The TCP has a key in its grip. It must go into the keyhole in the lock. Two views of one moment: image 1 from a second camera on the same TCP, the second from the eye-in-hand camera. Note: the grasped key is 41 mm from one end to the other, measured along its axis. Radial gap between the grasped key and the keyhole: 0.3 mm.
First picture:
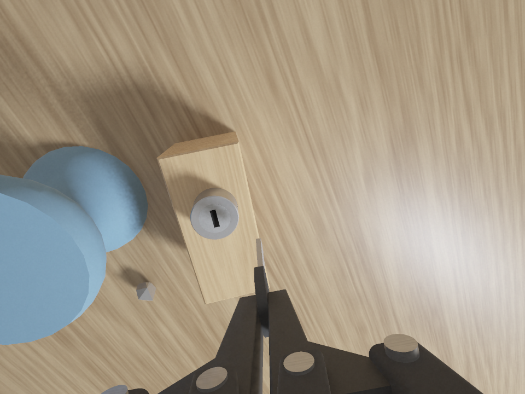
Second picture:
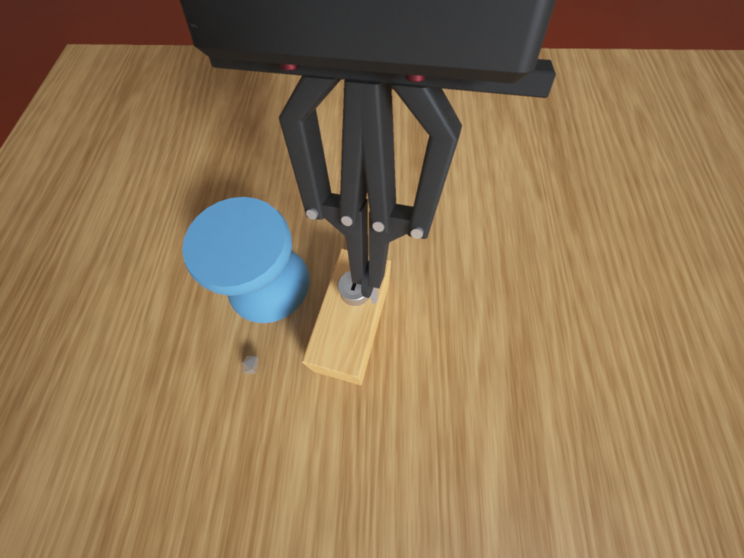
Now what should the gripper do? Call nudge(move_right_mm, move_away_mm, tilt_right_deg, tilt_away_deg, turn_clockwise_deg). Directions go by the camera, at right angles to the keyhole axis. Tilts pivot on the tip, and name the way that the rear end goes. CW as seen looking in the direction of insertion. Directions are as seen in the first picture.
nudge(-17.8, -7.8, 4, -2, 0)
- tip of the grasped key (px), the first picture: (259, 242)
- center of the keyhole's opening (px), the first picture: (214, 218)
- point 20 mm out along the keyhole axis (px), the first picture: (212, 241)
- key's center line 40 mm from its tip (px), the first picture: (266, 320)
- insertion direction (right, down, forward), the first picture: [-0.14, -0.33, 0.93]
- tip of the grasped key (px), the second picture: (375, 299)
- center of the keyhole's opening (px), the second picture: (354, 284)
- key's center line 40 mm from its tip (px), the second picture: (367, 272)
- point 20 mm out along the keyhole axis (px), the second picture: (352, 271)
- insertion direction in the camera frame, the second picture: [0.02, 0.40, 0.92]
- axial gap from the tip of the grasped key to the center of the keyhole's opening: 11 mm
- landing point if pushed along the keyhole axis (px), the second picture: (375, 305)
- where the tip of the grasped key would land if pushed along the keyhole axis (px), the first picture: (256, 230)
